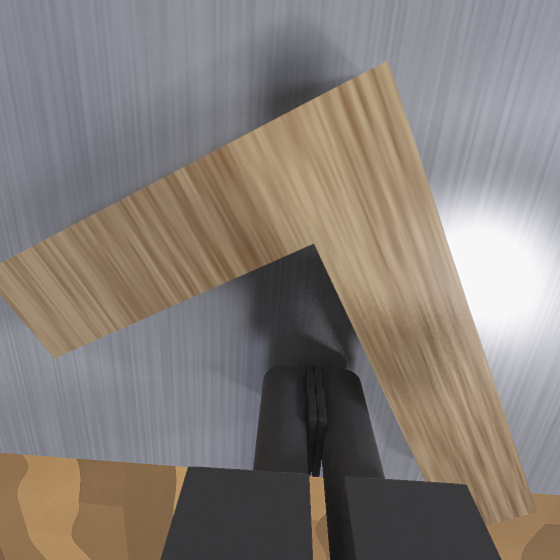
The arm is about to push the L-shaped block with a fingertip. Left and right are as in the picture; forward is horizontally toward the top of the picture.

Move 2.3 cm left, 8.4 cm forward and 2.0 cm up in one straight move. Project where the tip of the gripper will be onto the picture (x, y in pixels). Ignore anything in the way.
[187, 42]

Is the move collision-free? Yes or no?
No

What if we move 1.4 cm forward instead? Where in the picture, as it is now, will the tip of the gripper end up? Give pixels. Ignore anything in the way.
[312, 348]
